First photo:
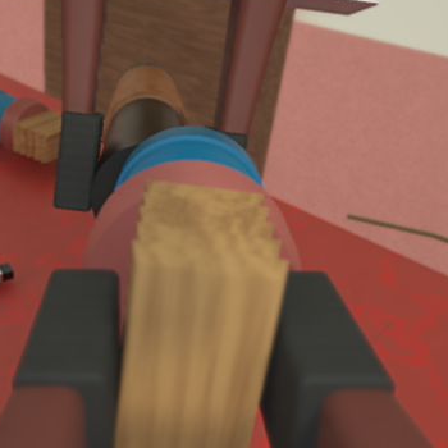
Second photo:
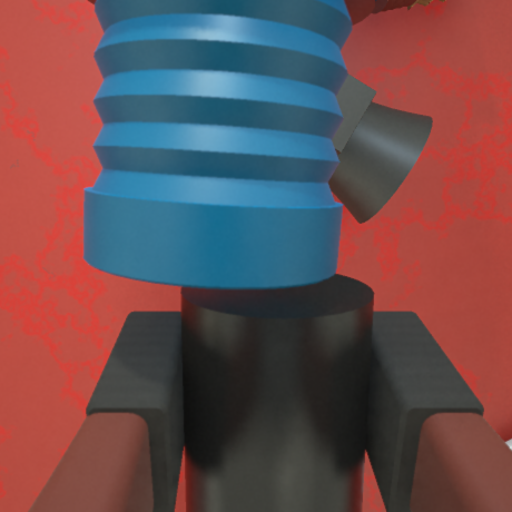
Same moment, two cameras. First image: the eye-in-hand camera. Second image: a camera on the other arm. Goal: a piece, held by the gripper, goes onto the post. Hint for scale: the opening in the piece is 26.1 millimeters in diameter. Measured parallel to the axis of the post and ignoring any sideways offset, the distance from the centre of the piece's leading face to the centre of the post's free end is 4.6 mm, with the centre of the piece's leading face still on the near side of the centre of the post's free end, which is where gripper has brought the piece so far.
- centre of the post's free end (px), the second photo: (276, 288)
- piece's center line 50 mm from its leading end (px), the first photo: (189, 319)
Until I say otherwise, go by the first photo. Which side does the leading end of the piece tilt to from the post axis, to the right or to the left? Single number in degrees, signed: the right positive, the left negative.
4
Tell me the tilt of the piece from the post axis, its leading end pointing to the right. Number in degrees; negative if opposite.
4
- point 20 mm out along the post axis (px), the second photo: (278, 135)
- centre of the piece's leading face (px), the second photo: (211, 260)
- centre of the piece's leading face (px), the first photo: (188, 196)
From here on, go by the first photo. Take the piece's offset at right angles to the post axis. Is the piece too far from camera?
No
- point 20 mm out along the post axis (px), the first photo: (148, 232)
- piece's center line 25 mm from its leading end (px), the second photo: (223, 52)
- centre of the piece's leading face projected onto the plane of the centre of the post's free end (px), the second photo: (212, 294)
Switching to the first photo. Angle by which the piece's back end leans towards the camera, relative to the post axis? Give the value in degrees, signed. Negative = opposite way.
-1
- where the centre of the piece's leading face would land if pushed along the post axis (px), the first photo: (187, 190)
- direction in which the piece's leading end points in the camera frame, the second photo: [-0.06, 0.98, 0.18]
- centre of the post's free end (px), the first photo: (147, 199)
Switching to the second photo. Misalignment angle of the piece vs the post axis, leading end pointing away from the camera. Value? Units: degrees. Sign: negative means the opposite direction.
-2
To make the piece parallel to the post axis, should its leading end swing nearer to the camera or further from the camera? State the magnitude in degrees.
further, 2°
